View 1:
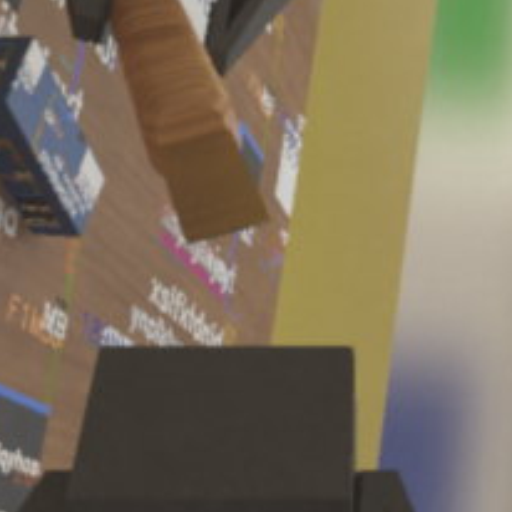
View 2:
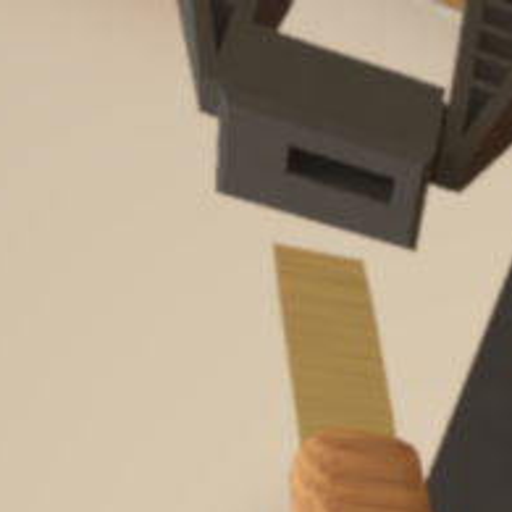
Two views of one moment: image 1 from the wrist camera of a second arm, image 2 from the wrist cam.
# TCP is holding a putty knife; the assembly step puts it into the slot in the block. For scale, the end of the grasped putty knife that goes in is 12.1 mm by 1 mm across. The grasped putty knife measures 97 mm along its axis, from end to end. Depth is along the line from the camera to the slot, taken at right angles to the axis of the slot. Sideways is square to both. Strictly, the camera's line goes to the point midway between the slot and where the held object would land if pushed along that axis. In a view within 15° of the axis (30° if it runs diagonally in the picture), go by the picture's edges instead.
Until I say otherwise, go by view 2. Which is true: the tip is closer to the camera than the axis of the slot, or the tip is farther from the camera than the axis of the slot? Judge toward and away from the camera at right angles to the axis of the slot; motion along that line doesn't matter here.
closer

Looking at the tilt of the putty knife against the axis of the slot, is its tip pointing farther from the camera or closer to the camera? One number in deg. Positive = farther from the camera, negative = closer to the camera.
-11

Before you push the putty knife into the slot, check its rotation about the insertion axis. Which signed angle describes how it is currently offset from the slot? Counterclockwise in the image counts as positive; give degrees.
-7°

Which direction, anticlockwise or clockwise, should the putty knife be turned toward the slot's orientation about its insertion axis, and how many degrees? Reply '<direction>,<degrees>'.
anticlockwise,7

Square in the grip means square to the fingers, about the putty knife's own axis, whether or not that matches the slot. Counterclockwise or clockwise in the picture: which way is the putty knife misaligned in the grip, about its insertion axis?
clockwise

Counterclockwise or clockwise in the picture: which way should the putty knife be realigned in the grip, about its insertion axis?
counterclockwise

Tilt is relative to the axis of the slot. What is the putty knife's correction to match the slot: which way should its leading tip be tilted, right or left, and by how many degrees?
Right, 18 degrees

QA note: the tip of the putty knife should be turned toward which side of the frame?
Right
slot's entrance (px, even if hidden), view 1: [212, 373]
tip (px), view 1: [228, 232]
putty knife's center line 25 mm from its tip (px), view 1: [200, 157]
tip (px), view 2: [318, 253]
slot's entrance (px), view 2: [341, 176]
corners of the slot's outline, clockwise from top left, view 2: [289, 146], [395, 179], [391, 204], [287, 172]
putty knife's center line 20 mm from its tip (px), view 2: [339, 379]
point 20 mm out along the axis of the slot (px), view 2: [321, 249]
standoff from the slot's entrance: 23.8 mm
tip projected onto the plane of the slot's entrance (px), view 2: [342, 164]
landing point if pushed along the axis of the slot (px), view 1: [210, 364]
